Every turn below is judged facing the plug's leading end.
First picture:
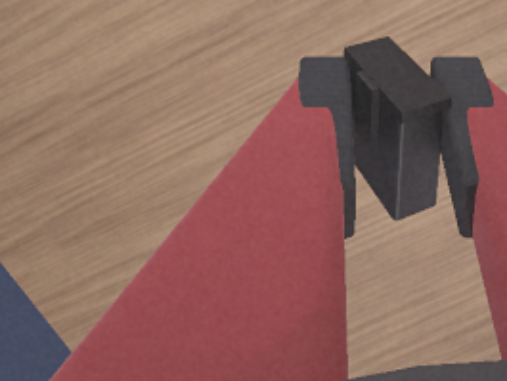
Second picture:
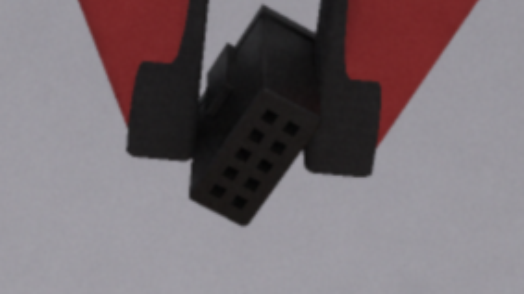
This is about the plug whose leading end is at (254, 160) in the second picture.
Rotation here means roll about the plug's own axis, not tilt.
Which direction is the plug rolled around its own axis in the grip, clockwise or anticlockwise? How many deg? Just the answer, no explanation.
Clockwise, 25°

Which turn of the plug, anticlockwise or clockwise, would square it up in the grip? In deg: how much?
Anticlockwise, 25°

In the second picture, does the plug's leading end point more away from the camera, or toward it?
Toward
